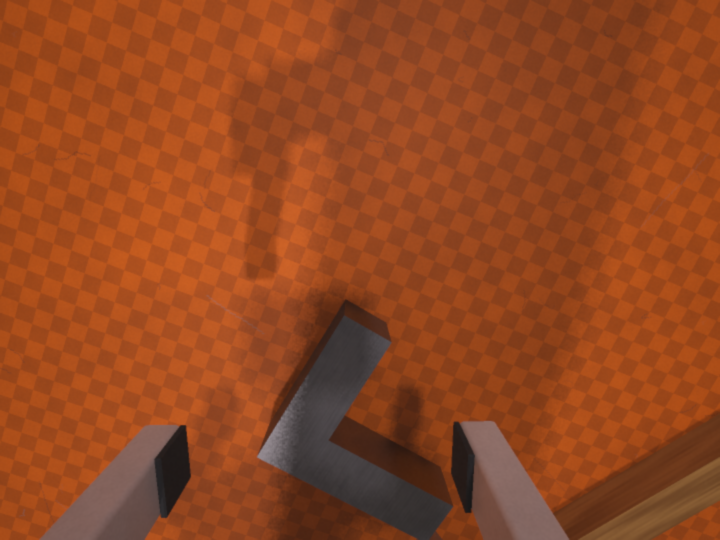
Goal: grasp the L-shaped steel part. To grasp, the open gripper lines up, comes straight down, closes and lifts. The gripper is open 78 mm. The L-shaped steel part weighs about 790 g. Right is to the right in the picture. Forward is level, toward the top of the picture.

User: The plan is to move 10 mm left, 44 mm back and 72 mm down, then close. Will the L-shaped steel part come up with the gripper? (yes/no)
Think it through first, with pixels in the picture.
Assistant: Open fingertips: [238, 435] and [392, 433]
Their height above the table: 13 mm
Way in: clear.
The fingers overlap it by 15 mm from their tips.
Width at the pads: 56 mm
Once gripped, the pads press on it about 20° from head-on.
Weight: about 790 g
Center of mass: [349, 428], 17 mm horizontally from the middle of where it's gripped
The pads can hold that.
Answer: yes

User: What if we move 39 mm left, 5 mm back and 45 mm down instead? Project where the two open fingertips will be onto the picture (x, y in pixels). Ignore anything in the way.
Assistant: [142, 391] and [331, 389]
